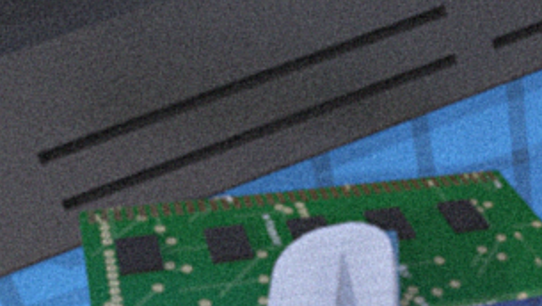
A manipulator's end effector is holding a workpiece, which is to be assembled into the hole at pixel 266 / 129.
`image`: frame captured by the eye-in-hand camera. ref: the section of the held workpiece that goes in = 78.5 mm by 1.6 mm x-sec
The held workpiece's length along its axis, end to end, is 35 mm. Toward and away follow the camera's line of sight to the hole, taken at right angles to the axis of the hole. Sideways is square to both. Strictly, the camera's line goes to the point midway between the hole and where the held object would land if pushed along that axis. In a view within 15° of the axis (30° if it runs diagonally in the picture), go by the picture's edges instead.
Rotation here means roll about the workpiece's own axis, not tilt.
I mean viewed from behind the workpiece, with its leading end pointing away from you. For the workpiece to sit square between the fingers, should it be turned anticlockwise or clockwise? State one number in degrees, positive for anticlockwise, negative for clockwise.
20
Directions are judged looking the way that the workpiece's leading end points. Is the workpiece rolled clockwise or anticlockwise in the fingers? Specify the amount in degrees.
20° clockwise
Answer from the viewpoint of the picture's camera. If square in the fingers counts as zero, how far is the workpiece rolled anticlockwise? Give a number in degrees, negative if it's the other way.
-20
